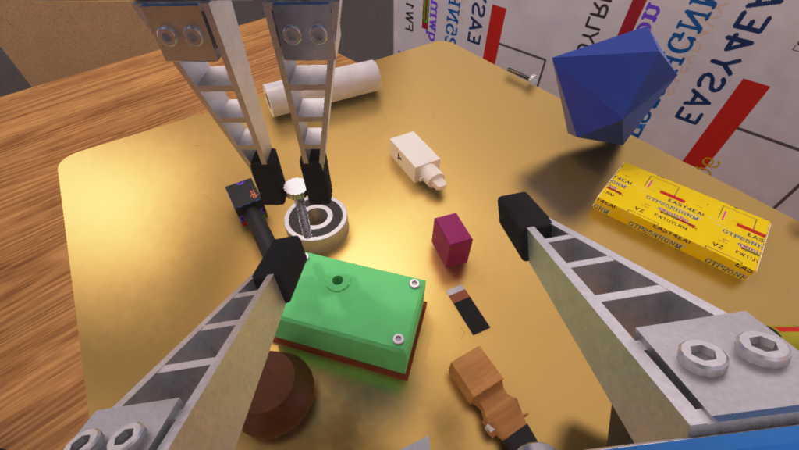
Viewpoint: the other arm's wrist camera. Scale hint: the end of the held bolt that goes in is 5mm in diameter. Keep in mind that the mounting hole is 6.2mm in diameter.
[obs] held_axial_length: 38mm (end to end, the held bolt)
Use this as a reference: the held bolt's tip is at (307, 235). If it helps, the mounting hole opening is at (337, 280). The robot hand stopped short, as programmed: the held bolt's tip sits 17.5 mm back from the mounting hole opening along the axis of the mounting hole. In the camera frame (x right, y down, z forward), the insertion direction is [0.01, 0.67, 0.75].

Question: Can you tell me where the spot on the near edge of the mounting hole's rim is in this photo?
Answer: (338, 284)
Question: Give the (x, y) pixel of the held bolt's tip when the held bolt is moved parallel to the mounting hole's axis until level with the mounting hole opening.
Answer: (312, 254)
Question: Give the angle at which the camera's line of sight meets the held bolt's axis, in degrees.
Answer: 40
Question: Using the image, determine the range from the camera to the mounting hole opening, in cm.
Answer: 20.9 cm
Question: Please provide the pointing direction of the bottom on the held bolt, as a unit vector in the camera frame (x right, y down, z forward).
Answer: [-0.03, 0.65, 0.76]
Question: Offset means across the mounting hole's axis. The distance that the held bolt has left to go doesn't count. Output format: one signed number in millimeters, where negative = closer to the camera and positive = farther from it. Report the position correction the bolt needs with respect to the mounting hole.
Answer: -22
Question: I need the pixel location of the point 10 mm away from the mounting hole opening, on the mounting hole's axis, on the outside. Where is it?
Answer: (335, 269)
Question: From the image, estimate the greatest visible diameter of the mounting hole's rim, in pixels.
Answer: 11
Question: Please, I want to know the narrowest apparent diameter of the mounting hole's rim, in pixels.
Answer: 9
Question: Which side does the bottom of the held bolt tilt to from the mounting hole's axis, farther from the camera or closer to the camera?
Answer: Farther
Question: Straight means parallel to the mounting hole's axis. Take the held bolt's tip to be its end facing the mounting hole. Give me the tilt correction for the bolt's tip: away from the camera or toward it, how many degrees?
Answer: Toward the camera, 2°
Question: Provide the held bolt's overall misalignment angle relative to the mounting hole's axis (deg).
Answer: 2
